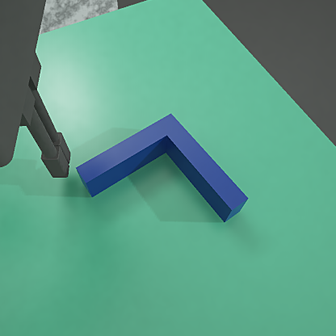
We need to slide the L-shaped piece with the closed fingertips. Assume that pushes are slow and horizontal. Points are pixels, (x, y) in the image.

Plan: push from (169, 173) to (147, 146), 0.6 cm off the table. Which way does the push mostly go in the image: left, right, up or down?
up

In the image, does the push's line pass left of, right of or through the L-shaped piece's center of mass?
Through it

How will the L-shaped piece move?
It slides along with almost no turn.
